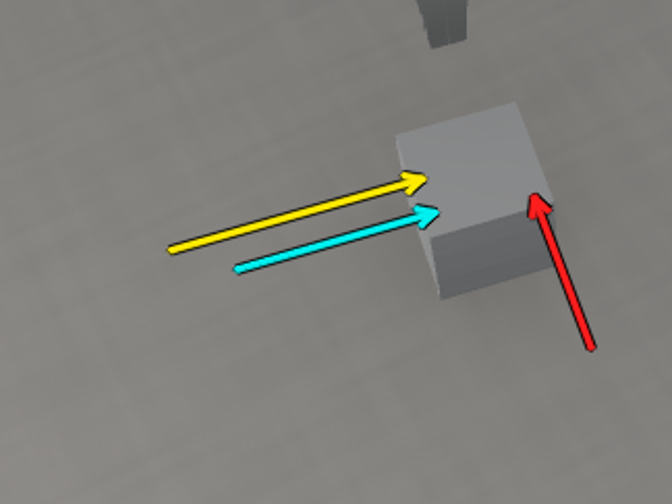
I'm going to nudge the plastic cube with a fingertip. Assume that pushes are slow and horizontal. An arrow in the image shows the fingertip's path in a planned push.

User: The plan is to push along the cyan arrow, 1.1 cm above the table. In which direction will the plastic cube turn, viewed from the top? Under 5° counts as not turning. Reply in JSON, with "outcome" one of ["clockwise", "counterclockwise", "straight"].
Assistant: {"outcome": "straight"}
